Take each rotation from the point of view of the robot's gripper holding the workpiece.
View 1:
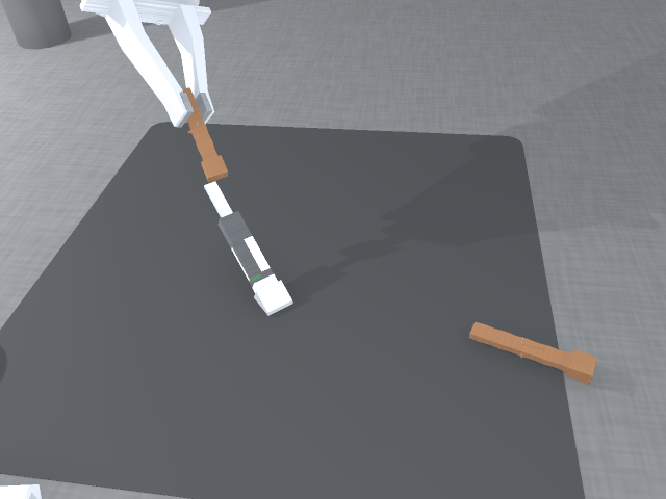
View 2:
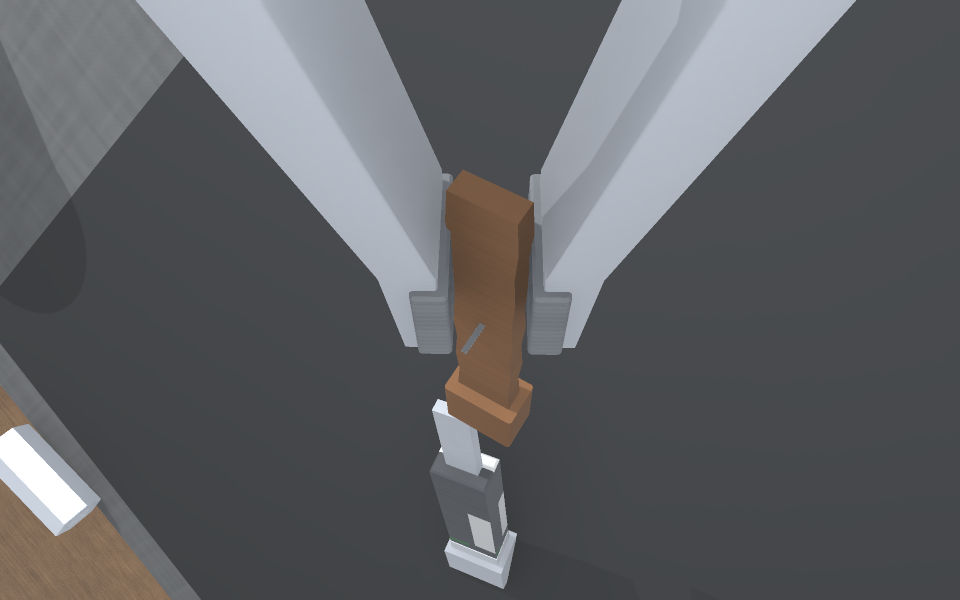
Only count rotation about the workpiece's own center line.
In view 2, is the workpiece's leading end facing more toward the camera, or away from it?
Away
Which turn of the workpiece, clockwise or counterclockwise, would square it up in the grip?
Counterclockwise
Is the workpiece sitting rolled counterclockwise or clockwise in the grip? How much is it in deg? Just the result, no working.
30° clockwise
